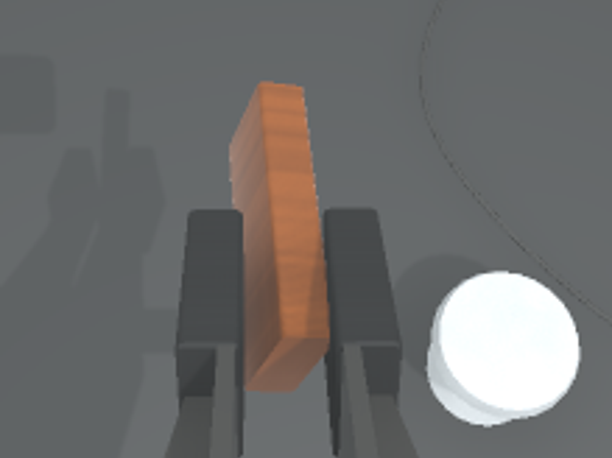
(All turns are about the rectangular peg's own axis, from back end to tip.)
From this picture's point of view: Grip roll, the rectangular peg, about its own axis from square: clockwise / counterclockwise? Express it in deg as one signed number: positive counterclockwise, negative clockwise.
-17

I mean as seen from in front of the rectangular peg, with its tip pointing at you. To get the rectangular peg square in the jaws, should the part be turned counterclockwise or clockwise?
clockwise

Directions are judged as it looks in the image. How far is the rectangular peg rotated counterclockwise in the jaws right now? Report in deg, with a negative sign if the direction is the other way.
-17

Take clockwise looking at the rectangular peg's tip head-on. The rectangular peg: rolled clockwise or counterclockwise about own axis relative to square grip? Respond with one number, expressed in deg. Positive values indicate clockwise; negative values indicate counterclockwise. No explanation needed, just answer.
-17
